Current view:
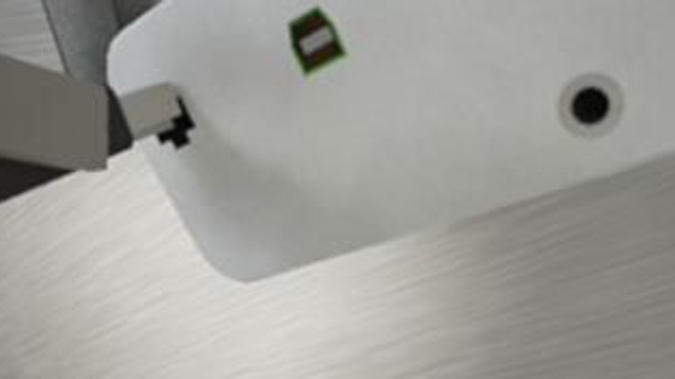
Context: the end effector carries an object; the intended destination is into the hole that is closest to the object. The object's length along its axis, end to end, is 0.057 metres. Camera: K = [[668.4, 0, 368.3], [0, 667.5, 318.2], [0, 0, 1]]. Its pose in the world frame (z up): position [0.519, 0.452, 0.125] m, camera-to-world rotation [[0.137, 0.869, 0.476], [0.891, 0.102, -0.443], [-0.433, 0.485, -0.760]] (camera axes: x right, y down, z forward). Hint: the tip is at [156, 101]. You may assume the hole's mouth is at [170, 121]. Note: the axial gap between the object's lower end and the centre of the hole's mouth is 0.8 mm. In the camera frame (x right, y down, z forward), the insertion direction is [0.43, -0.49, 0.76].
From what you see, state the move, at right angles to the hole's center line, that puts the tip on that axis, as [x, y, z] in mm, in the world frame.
[4.3, 1.5, 0.0]
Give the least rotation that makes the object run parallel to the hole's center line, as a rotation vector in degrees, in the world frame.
[0, 0, 0]
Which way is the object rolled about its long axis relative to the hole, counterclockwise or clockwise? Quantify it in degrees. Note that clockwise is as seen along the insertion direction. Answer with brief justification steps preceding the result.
Across its tip, its midline runs from [147, 79] to [164, 122]
Matched to the hole, that would run from [144, 80] to [166, 121]
So it's rolled about 12° clockwise
Answer: clockwise, 12°
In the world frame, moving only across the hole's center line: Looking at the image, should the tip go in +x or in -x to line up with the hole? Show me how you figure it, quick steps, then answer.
Move down in the image ≈ 4.5 mm, along [0.98, 0.21, 0.00]
Move away from the camera ≈ -0.5 mm, along [0.21, -0.98, 0.00]
x: 4.5 × 0.98 + -0.5 × 0.21 = 4.3 mm
Answer: +x
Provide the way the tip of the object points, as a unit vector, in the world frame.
[0.00, 0.01, -1.00]
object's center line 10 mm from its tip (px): [121, 113]
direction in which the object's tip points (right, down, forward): [0.44, -0.49, 0.75]
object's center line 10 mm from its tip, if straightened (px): [121, 113]
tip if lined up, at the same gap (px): [167, 122]
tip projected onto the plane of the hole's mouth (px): [158, 100]
